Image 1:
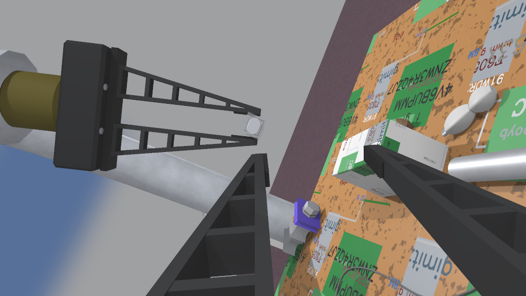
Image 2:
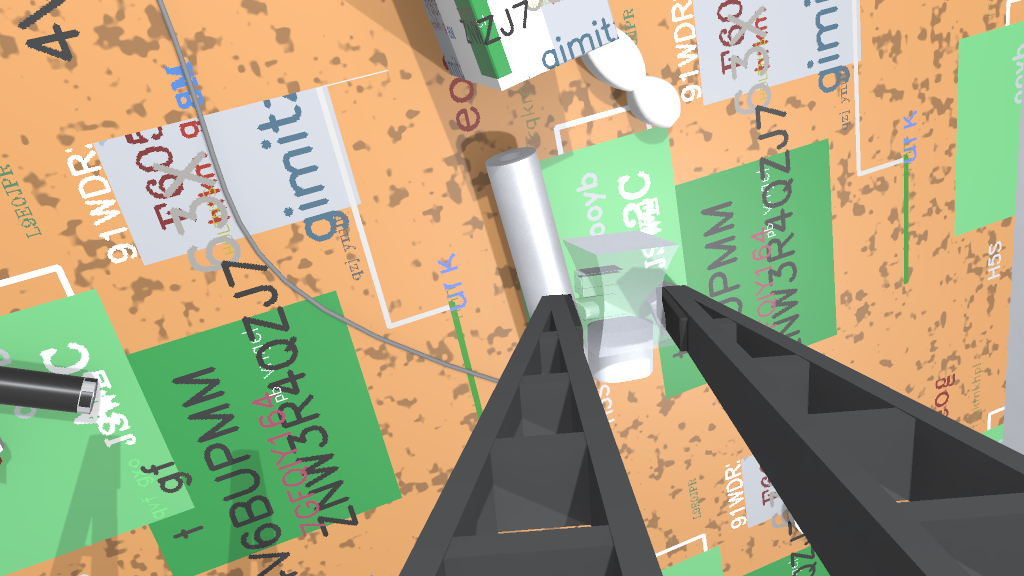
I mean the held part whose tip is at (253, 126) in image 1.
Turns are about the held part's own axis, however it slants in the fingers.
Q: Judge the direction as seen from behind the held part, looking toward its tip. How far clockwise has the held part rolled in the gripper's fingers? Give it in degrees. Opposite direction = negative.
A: -16.9

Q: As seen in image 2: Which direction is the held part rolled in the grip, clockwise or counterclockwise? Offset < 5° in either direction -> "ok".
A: Counterclockwise

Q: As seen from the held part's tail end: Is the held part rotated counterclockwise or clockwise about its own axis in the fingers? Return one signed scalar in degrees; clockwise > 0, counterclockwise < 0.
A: -16.9
